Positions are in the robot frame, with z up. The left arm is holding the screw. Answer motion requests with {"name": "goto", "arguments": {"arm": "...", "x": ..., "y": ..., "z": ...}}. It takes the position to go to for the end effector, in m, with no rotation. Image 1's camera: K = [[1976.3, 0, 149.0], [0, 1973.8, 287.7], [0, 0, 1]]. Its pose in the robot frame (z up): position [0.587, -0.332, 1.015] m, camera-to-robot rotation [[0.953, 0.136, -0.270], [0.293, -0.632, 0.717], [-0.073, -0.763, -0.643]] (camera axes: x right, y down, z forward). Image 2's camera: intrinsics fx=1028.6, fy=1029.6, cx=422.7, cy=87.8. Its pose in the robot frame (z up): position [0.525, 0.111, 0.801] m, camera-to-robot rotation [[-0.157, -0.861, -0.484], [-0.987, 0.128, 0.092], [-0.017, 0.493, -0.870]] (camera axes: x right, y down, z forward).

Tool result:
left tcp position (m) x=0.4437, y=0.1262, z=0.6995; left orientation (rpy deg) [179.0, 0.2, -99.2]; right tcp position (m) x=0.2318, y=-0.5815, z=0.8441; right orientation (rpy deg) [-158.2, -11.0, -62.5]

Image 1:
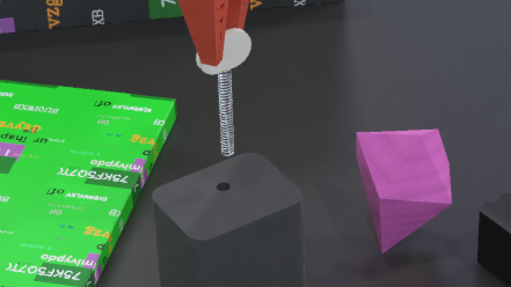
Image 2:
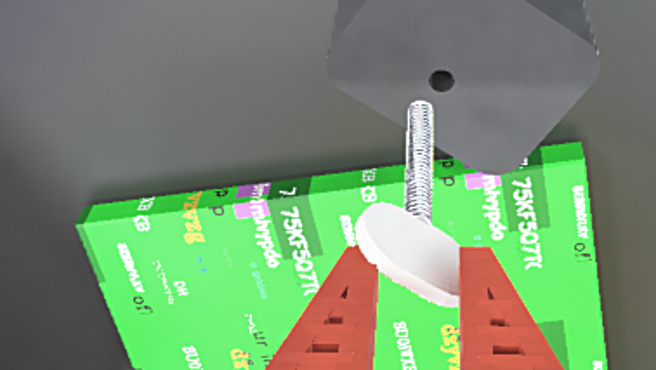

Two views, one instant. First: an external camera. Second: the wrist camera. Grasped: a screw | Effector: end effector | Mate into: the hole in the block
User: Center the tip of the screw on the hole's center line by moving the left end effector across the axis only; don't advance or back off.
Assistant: {"name": "goto", "arguments": {"arm": "left", "x": 0.4426, "y": 0.1231, "z": 0.6995}}

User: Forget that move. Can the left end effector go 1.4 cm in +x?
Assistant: {"name": "goto", "arguments": {"arm": "left", "x": 0.4577, "y": 0.1262, "z": 0.6995}}
